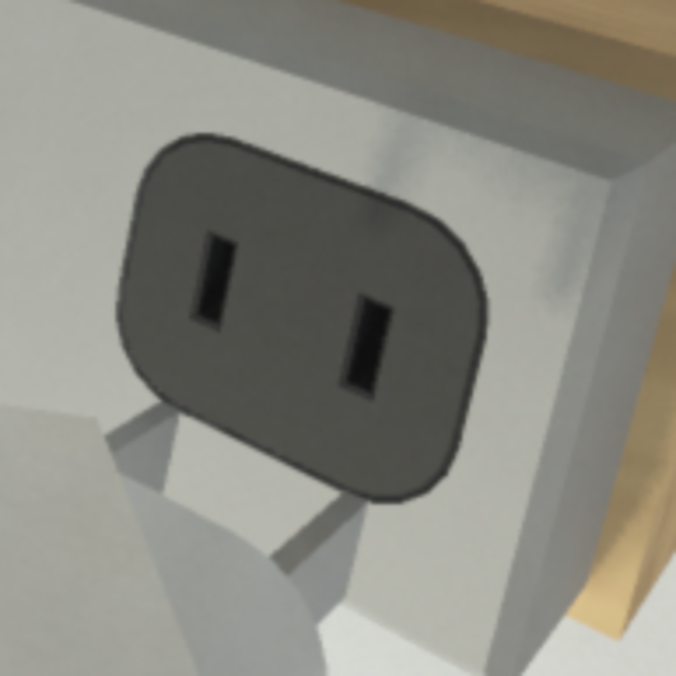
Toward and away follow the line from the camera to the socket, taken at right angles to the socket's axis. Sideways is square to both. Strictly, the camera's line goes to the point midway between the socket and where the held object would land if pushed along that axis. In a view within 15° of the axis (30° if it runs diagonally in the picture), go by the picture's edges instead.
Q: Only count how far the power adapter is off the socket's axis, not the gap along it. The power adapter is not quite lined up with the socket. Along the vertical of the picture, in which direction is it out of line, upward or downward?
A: Downward

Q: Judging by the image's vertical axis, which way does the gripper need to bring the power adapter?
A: Up

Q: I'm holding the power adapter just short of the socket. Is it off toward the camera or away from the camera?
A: It's off toward the camera.

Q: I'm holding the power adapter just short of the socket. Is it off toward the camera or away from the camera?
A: It's off toward the camera.

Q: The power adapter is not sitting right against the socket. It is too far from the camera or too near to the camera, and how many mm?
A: Too near to the camera, by 2.9 mm.
